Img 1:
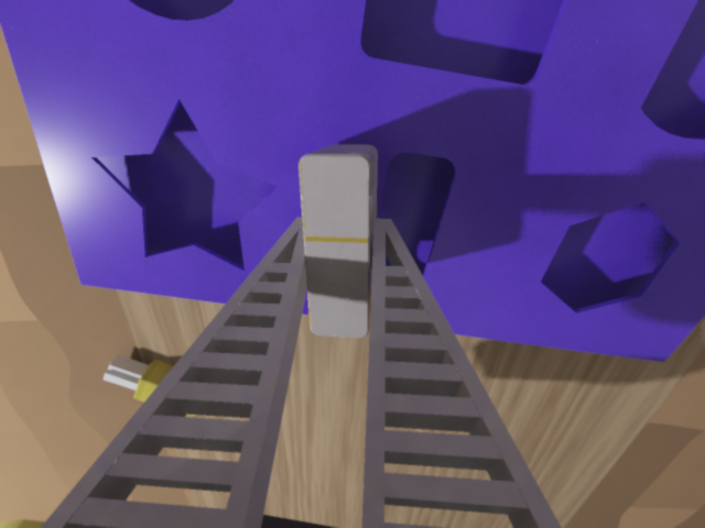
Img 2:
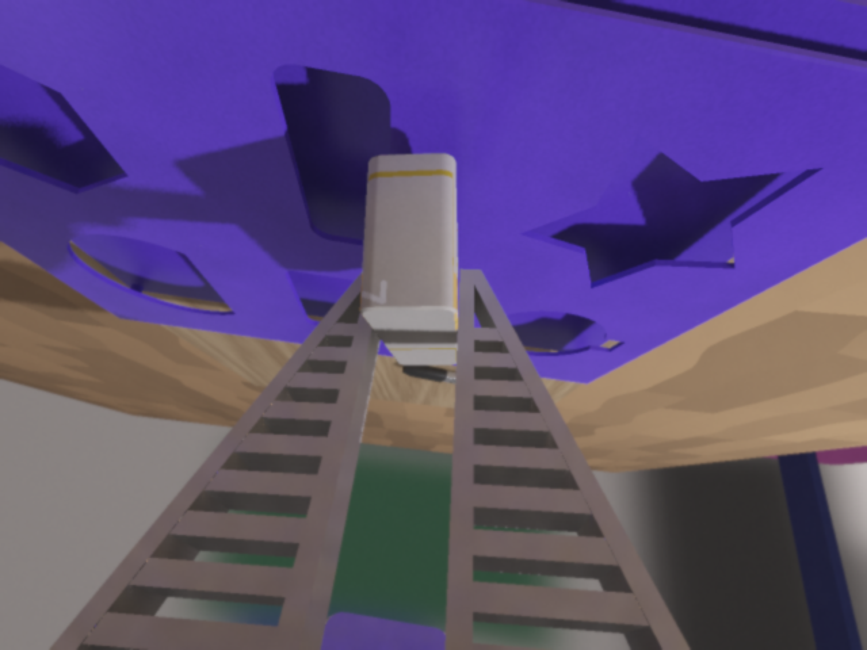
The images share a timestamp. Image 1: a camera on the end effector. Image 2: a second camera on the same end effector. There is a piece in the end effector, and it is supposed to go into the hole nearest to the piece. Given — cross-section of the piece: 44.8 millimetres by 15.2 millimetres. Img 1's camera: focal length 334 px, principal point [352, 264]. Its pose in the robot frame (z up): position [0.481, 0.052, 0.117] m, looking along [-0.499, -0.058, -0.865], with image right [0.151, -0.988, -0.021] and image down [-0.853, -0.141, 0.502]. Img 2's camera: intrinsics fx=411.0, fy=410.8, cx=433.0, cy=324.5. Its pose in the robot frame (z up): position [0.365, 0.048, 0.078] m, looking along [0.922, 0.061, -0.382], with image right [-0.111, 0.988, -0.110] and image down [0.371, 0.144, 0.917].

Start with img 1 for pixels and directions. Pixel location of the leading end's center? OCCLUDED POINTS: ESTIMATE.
[351, 222]
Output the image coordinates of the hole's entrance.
[406, 232]
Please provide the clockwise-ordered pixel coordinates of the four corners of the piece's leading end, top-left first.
[325, 146], [376, 146], [373, 287], [330, 285]
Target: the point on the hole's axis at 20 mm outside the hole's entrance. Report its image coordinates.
[414, 263]
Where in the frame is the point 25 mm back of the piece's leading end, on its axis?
[338, 252]
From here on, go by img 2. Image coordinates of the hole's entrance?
[342, 179]
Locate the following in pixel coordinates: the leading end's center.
[422, 221]
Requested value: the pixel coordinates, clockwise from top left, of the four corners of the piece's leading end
[368, 155], [453, 152], [456, 263], [403, 264]
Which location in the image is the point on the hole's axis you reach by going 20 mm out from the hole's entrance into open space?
[322, 258]
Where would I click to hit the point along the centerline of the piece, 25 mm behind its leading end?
[420, 331]
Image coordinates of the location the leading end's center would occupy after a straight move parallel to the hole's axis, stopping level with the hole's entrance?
[425, 202]
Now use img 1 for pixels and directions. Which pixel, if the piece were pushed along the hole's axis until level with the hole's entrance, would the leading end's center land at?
[351, 215]
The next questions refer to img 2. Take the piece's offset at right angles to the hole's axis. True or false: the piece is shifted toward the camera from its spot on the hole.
False
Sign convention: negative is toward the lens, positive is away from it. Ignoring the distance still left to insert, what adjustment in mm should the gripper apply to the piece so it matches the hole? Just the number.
-0.7
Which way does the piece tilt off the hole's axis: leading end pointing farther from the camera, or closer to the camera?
Closer
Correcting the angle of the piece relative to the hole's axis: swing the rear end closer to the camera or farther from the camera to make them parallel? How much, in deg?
Closer, 5 degrees
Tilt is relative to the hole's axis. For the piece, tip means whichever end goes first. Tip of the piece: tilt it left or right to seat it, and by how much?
Right by 7°
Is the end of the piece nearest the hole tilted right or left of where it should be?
left
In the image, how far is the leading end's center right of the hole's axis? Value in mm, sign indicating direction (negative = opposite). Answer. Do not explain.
18.6
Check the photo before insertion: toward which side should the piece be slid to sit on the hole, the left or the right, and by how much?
The left, 18.6 mm
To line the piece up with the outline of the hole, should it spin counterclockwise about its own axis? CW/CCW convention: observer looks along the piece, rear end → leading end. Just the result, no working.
No
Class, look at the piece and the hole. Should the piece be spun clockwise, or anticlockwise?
clockwise
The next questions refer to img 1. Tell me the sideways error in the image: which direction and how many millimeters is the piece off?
Left, 16.6 mm
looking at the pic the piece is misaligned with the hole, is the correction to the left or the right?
to the right
